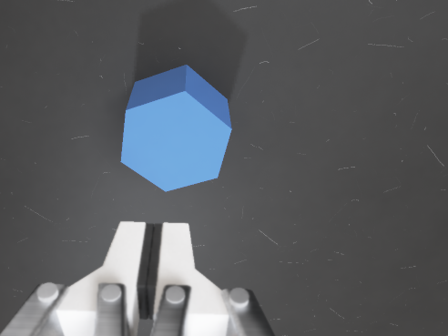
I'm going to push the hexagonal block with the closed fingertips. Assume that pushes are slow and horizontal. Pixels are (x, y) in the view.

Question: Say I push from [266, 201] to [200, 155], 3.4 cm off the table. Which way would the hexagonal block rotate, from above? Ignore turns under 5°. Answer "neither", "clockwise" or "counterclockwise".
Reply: neither
